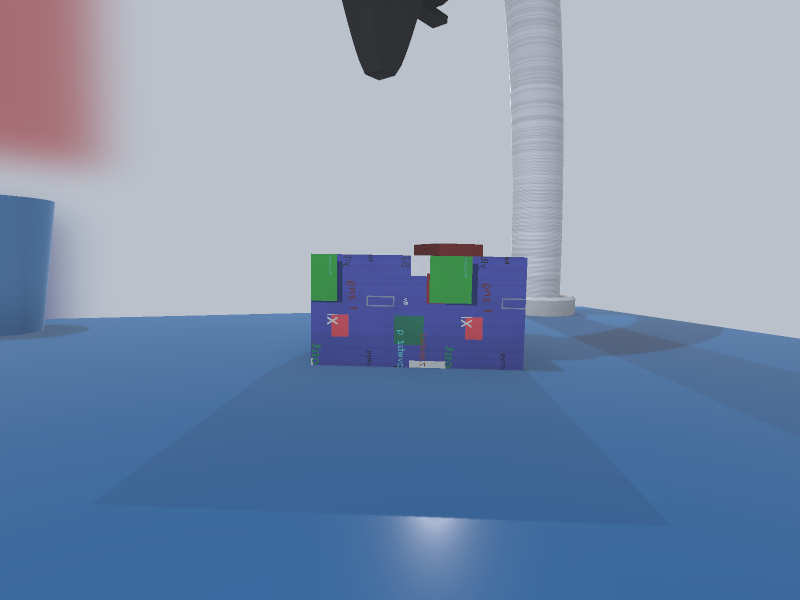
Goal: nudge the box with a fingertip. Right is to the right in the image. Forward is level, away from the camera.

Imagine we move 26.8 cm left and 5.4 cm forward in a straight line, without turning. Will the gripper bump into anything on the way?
No
